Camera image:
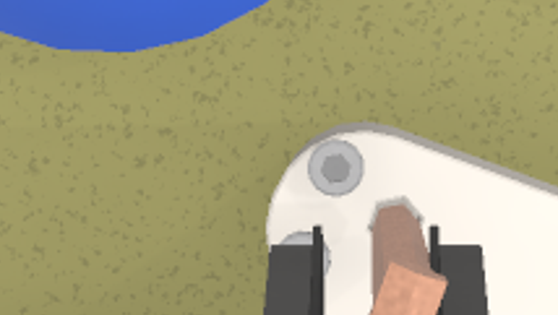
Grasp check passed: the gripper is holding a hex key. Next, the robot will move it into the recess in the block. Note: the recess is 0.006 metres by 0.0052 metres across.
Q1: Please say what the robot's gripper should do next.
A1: It's lined up and straight, so slide it straight in.
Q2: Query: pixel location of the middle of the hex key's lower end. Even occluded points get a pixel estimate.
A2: [395, 226]
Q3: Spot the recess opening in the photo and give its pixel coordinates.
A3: [394, 224]
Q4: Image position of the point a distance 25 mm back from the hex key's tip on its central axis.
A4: [400, 259]
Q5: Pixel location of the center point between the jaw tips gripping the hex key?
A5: [375, 262]
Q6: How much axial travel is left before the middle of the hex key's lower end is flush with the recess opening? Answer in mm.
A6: Can't tell exactly from nearly end-on: probably 0 to 12 mm. A side view would settle it.
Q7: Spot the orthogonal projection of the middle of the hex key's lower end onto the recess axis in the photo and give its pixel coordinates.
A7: [395, 227]
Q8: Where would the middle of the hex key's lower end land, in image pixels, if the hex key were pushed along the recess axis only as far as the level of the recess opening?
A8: [394, 223]
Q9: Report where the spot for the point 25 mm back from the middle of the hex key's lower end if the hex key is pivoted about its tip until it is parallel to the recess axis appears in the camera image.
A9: [400, 259]
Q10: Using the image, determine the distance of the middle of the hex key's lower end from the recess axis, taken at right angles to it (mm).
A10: 0.1 mm
